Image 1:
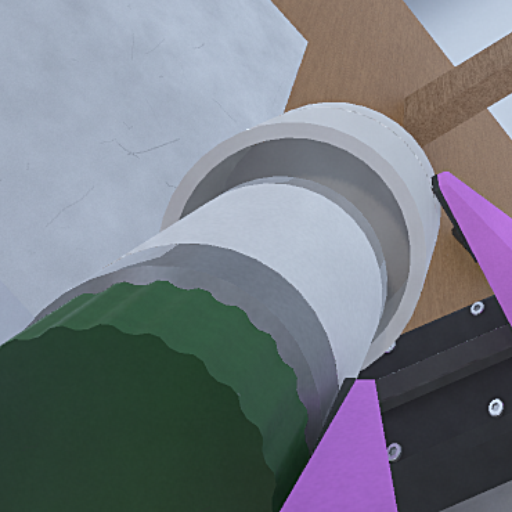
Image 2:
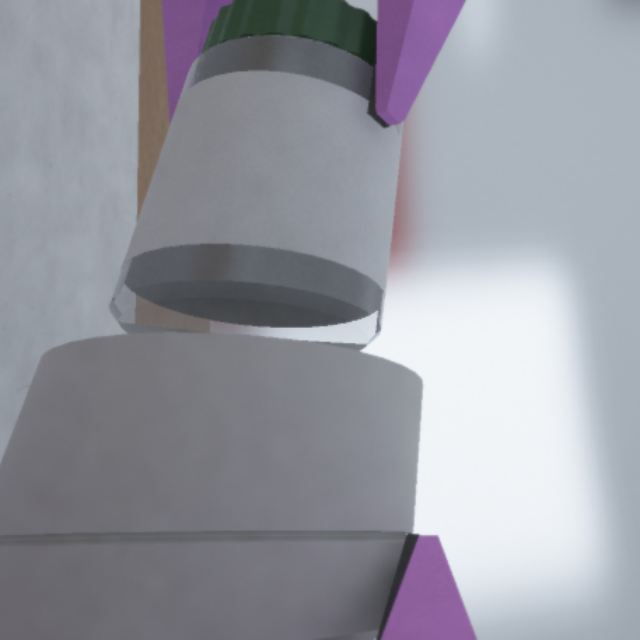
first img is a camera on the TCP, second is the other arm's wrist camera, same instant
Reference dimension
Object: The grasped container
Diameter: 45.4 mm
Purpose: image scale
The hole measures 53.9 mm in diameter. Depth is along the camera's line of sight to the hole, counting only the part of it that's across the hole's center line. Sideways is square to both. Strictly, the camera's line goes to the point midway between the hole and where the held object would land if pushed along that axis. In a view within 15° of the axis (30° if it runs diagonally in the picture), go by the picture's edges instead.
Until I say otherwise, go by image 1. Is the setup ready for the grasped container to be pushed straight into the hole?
Yes. It's lined up and straight, so guide it straight in.

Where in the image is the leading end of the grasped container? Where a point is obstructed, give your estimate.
(283, 279)

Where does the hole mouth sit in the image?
(292, 256)

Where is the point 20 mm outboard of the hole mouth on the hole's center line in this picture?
(257, 294)

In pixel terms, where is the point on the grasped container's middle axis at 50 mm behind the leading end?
(157, 430)

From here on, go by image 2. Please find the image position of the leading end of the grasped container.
(250, 335)

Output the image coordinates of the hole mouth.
(247, 381)

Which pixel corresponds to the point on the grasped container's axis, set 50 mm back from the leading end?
(299, 106)

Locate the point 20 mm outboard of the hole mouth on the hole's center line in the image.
(270, 272)

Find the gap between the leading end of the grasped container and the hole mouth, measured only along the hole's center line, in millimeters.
7 mm

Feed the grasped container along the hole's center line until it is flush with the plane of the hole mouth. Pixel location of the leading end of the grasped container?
(241, 378)

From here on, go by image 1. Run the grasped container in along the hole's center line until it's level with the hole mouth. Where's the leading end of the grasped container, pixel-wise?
(294, 265)
